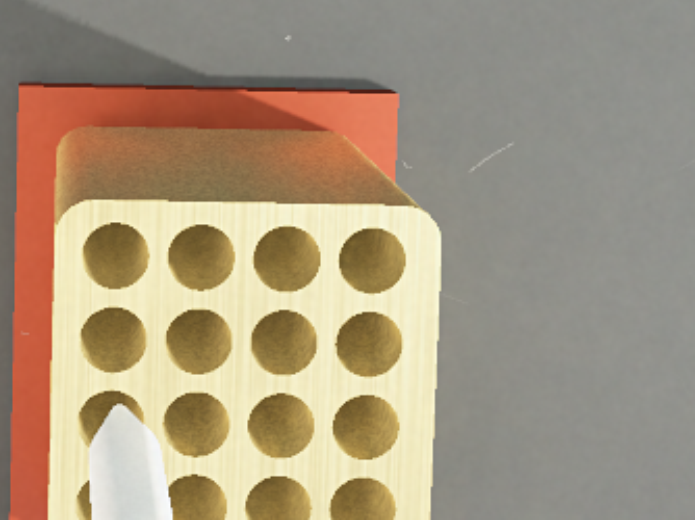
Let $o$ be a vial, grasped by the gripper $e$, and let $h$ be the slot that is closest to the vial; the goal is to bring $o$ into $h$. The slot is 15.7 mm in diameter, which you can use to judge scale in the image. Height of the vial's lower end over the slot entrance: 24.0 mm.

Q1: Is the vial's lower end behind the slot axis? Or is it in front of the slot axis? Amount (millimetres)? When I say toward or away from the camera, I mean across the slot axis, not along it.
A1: behind, 0.8 mm

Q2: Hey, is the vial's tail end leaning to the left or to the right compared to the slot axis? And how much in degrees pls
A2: 0°

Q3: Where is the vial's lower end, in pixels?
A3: x=119, y=412

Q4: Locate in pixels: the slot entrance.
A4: x=113, y=339

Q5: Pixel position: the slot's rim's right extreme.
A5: x=146, y=336

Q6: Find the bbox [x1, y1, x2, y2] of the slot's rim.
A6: [79, 307, 146, 372]

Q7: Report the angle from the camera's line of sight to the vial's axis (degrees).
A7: 34°

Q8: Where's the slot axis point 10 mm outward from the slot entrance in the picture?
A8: x=116, y=366

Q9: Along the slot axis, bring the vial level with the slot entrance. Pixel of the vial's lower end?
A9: x=112, y=343
